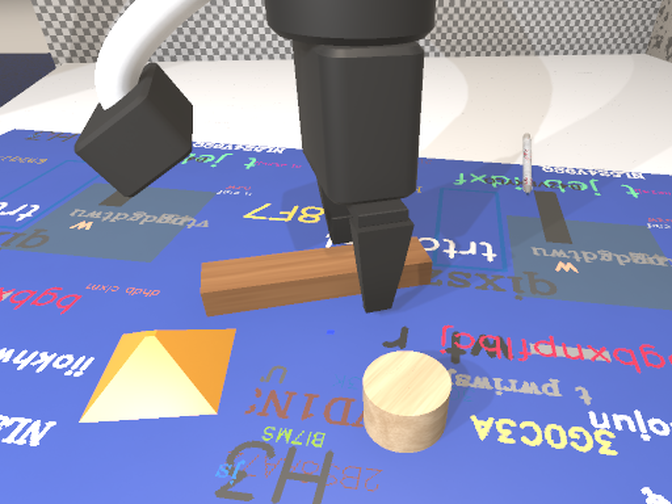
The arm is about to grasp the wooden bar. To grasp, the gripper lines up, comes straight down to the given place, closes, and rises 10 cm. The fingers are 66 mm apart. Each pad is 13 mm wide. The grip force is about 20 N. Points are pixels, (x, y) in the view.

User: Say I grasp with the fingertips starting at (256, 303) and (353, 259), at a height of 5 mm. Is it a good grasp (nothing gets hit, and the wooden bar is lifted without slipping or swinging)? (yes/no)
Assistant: no
